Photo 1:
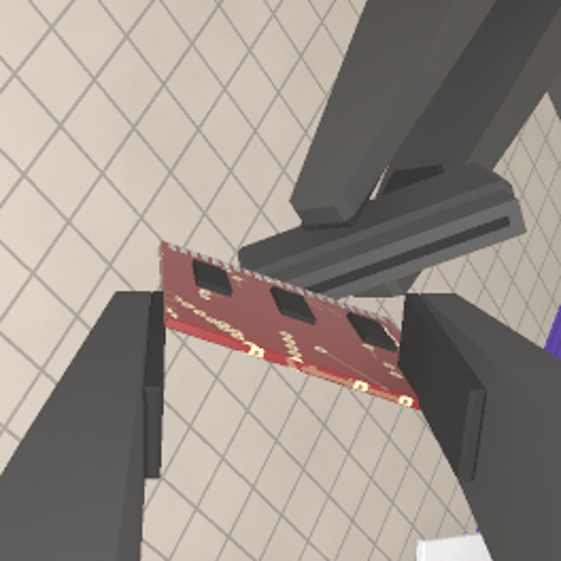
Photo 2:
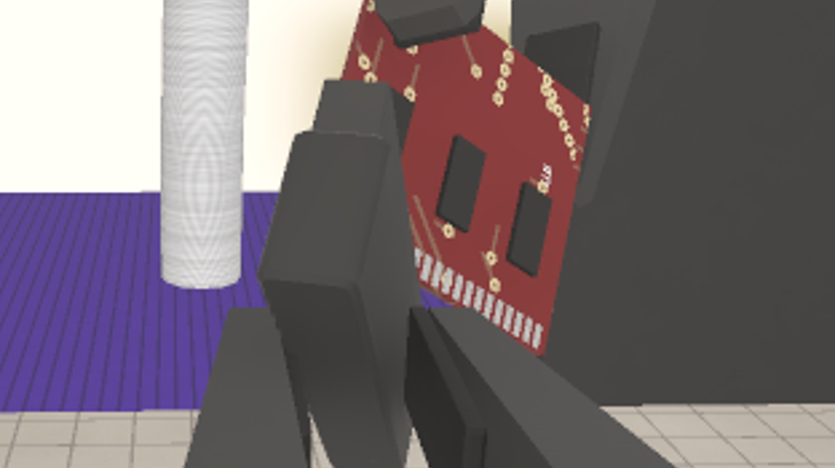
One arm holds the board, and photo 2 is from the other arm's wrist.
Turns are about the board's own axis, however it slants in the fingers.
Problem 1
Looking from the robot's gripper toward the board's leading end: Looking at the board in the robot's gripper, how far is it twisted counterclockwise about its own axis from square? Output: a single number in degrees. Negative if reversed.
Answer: -19

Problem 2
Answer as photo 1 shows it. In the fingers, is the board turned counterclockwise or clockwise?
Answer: Clockwise
